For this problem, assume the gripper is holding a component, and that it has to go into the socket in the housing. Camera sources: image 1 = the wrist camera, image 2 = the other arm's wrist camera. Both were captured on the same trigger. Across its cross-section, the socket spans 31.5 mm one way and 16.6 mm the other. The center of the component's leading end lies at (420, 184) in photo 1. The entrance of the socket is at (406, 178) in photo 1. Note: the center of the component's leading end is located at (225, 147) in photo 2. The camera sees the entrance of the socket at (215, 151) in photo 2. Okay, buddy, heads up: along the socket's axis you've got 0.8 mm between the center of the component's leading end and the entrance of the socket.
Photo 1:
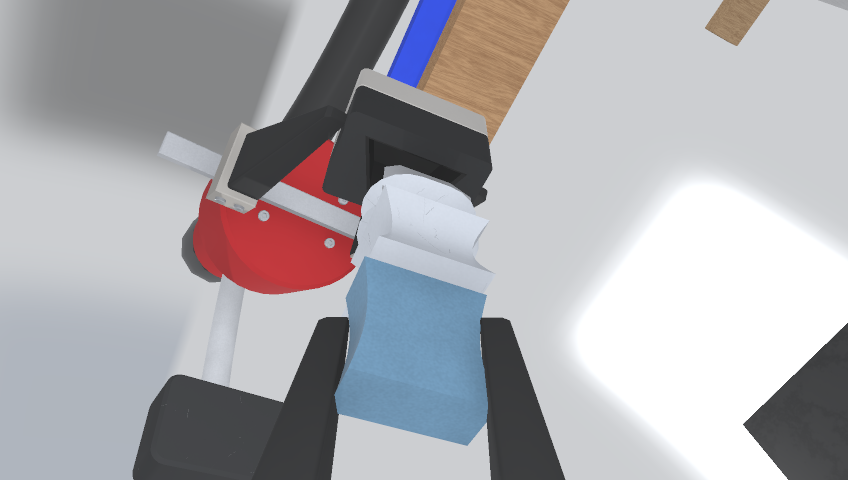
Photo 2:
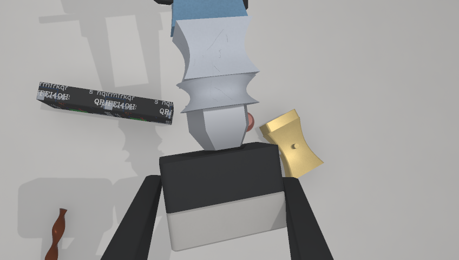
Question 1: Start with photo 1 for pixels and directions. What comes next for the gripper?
Move the component 4.6 mm left and 1.6 mm closer to the camera. Then push it straight in.
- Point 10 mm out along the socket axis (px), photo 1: (404, 196)
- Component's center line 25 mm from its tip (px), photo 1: (418, 232)
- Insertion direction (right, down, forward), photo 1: [0.01, -0.62, 0.78]
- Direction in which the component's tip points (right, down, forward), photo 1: [0.01, -0.62, 0.78]
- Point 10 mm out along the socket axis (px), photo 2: (211, 128)
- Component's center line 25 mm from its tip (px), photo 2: (217, 90)
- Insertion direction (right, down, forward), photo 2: [0.14, 0.99, 0.04]
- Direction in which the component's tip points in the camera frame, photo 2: [0.14, 0.99, 0.04]
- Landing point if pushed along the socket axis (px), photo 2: (225, 149)
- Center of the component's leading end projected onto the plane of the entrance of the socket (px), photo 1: (420, 183)

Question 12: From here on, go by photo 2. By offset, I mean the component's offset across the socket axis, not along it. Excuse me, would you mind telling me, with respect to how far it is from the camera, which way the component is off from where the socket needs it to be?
Too far from the camera

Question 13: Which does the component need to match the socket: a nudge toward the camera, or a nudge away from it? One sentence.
It needs a nudge toward the camera.
